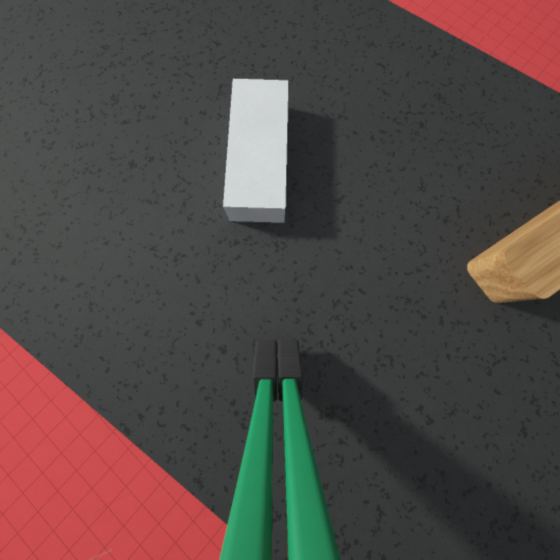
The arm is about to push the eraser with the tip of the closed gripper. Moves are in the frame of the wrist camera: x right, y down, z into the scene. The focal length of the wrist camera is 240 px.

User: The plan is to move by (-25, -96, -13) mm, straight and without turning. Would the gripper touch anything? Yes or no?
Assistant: No
